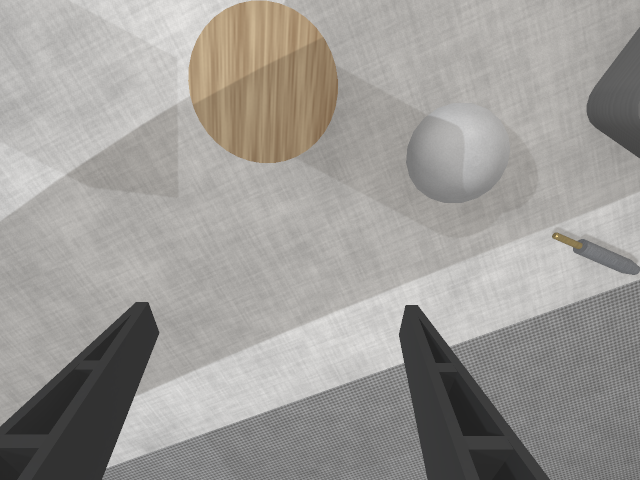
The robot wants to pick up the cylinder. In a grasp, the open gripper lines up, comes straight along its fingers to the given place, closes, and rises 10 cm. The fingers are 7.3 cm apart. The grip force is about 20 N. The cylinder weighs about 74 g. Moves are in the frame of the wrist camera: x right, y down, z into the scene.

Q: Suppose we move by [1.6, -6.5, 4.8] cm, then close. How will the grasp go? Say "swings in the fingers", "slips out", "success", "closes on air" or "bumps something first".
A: bumps something first

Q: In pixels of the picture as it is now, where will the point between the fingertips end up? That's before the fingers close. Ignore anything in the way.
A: [328, 142]

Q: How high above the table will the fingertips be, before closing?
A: 3.5 cm
